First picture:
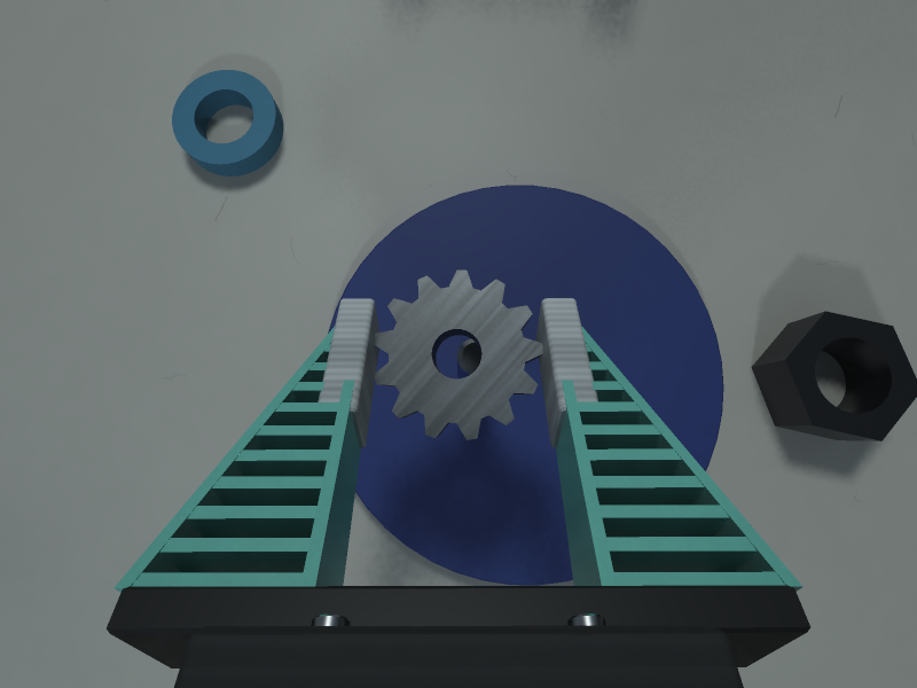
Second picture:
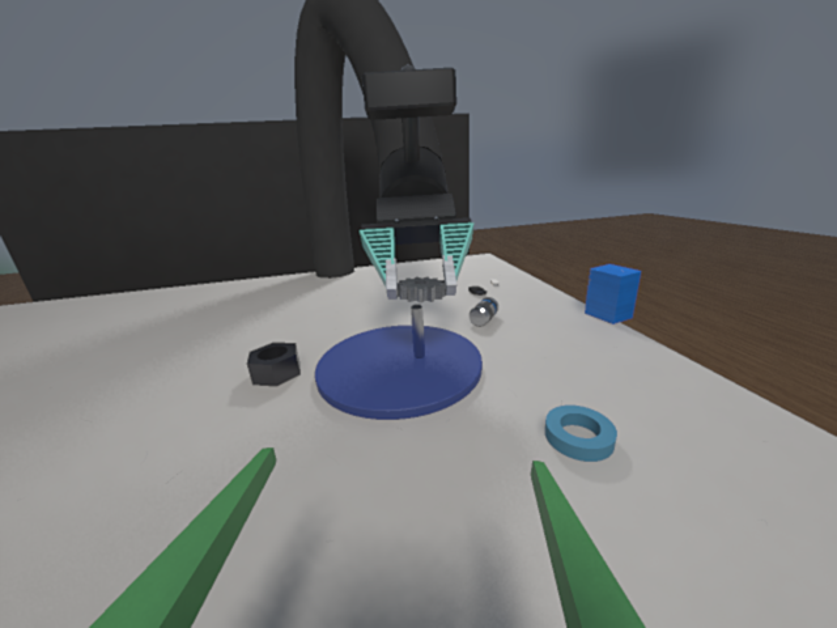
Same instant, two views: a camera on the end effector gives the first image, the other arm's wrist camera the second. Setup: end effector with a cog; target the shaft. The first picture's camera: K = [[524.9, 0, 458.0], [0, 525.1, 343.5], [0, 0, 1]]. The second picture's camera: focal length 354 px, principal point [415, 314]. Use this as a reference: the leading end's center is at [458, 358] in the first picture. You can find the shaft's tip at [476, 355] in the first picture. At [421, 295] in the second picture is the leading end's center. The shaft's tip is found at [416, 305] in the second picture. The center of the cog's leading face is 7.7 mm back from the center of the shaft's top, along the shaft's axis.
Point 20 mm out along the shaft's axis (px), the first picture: [479, 343]
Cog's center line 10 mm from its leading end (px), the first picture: [456, 354]
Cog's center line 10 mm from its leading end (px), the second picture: [421, 283]
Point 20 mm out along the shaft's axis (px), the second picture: [414, 281]
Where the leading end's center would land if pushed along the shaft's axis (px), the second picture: [421, 304]
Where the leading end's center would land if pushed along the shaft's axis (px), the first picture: [458, 362]
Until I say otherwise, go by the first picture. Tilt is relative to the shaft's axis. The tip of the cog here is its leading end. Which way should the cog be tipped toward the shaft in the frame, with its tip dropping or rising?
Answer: dropping
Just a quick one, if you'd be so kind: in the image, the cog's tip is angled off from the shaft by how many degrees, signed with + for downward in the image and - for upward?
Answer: -3°
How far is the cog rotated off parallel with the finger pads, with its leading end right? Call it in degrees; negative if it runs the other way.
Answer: +3
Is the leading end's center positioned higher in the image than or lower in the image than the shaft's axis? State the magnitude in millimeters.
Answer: Lower, 1.6 mm
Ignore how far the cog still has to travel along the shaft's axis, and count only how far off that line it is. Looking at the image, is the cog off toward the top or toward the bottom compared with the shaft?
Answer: It's off toward the bottom of the image.
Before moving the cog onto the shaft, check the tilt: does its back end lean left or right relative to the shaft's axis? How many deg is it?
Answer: Left, 3°
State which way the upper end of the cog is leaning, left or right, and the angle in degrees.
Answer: Left, 3 degrees
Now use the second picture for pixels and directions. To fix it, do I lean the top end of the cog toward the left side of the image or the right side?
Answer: Left side
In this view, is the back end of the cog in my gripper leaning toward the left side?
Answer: No
